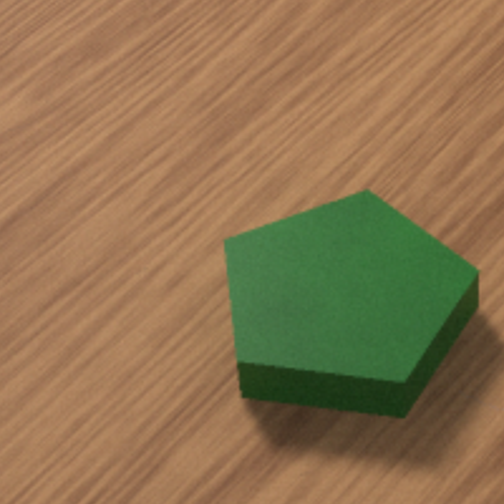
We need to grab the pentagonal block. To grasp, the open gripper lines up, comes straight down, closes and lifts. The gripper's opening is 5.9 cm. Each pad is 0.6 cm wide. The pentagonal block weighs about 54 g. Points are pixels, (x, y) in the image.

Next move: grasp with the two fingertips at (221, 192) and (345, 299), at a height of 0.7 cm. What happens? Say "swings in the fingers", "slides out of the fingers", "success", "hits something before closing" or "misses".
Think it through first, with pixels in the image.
Way in: a finger hits the pentagonal block at (338, 282).
Answer: hits something before closing
